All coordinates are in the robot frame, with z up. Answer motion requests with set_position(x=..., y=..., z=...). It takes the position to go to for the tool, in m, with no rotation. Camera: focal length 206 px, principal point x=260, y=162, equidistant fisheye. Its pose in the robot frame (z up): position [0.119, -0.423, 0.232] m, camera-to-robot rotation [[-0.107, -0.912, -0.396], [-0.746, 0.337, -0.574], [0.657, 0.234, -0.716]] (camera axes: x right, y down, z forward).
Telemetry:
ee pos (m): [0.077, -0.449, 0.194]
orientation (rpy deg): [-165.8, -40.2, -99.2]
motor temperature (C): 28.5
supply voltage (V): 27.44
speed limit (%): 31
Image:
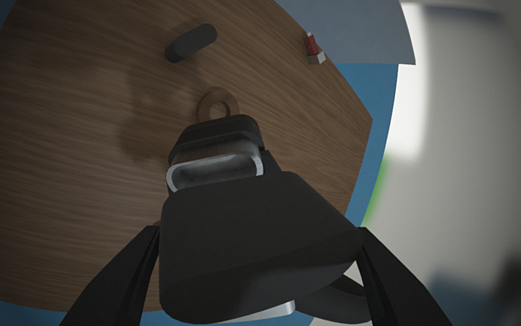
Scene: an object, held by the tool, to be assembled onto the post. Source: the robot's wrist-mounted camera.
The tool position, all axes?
[0.077, -0.449, 0.194]
